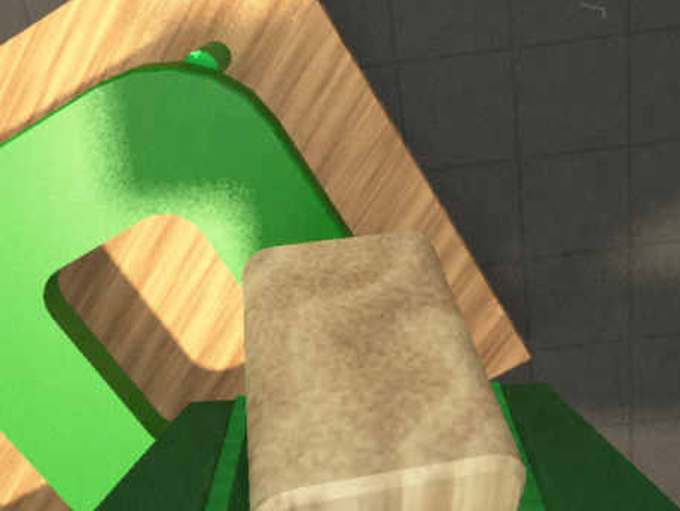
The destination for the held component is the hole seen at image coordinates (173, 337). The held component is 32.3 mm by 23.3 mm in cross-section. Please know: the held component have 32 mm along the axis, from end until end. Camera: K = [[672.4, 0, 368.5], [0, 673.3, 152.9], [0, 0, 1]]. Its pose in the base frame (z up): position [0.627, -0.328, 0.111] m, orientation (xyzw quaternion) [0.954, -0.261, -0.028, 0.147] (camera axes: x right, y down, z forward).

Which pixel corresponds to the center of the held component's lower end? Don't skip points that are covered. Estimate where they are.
(341, 332)
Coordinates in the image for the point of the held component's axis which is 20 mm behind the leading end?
(369, 471)
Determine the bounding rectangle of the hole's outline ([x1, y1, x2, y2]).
[26, 199, 312, 459]
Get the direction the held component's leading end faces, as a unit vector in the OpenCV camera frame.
[-0.18, -0.51, 0.84]
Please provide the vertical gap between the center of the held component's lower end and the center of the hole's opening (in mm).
11.6 mm
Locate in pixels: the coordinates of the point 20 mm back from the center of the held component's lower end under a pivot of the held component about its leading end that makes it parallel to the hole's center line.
(338, 439)
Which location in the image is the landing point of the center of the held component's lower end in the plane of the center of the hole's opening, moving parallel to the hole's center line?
(342, 289)
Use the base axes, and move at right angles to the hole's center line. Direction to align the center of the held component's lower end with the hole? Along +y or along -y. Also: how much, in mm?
+y, 6.1 mm
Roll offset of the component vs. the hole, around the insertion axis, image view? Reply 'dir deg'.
cw 29
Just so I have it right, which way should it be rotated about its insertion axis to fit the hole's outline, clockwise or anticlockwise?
Anticlockwise
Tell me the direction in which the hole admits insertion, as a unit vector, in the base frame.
[0.00, 0.00, -1.00]
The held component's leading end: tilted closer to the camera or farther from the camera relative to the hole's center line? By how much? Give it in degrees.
closer, 11°
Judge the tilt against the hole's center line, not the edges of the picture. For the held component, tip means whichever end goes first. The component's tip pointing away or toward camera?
toward
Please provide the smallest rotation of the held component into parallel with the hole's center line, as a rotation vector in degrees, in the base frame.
[-17, -1, 0]
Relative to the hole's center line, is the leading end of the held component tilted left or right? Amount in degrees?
left, 13°
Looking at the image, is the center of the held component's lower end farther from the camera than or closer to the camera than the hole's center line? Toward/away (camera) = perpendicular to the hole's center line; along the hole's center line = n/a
closer
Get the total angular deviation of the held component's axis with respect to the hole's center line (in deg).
17°
